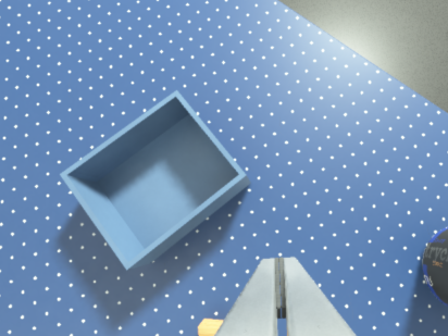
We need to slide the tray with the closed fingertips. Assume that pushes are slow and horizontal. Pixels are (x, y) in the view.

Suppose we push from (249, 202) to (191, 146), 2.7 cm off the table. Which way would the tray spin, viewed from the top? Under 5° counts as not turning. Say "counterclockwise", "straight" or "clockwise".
counterclockwise
